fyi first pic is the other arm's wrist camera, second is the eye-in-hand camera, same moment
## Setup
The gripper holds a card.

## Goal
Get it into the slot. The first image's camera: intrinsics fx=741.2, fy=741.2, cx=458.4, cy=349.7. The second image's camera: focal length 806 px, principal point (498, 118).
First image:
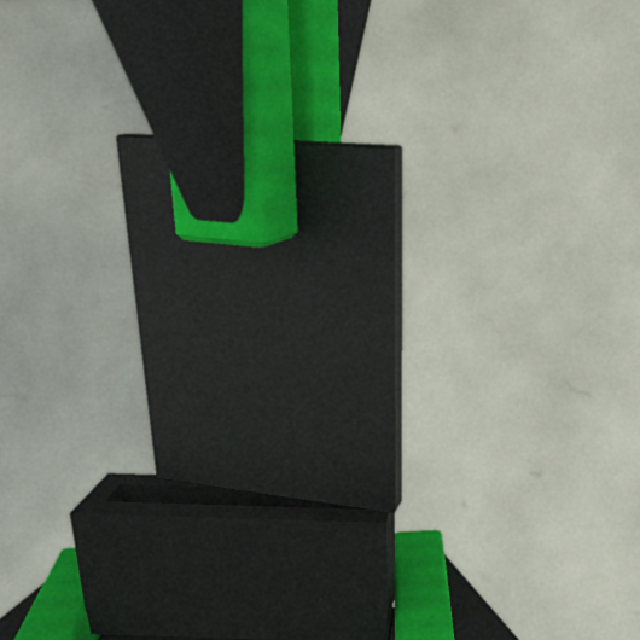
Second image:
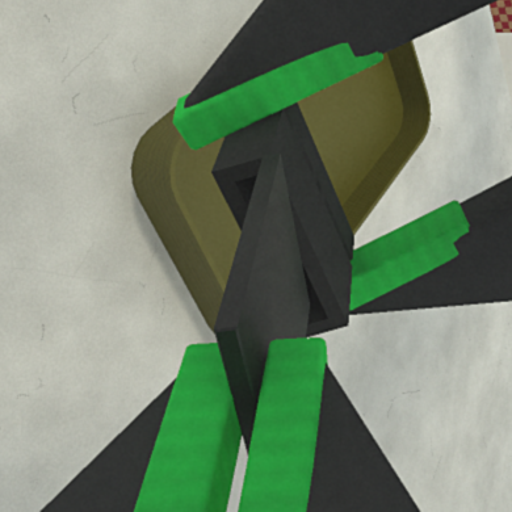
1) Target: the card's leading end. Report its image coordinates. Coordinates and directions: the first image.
(276, 491)

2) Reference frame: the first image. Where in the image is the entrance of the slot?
(240, 496)

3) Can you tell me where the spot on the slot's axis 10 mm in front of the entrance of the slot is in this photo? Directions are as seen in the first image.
(232, 403)

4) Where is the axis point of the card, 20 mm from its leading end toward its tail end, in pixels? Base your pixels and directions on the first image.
(264, 284)

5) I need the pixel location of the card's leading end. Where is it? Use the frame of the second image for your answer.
(288, 233)

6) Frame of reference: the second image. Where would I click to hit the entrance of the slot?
(284, 253)

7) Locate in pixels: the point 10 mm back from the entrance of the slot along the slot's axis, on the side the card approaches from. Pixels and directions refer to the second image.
(274, 301)

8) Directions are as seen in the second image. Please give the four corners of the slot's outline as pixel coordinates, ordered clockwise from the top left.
(235, 181), (260, 174), (328, 318), (305, 325)

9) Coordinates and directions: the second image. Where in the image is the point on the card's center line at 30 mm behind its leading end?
(253, 409)

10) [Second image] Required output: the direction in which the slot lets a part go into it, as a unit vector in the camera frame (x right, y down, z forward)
[-0.12, -0.45, 0.89]

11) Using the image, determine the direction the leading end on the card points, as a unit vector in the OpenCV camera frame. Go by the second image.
[-0.12, -0.45, 0.89]

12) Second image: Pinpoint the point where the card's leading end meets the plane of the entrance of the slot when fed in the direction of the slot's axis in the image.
(289, 223)

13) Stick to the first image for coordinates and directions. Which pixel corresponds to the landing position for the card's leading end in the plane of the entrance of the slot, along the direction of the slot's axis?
(278, 511)

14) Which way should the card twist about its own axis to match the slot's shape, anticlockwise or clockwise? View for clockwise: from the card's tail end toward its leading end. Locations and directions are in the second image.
anticlockwise

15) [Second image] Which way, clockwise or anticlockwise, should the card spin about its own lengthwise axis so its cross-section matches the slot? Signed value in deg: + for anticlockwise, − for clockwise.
12

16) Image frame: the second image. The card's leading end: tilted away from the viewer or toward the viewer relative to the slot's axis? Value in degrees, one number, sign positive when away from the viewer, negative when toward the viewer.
0

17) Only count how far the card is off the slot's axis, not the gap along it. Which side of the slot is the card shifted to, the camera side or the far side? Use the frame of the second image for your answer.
The camera side, 5.0 mm.

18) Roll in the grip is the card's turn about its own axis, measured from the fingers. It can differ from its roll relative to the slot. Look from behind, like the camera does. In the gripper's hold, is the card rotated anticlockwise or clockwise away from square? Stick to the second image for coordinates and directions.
It's rotated anticlockwise by 5 degrees.

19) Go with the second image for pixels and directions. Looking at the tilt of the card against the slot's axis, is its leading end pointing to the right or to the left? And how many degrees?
0 deg
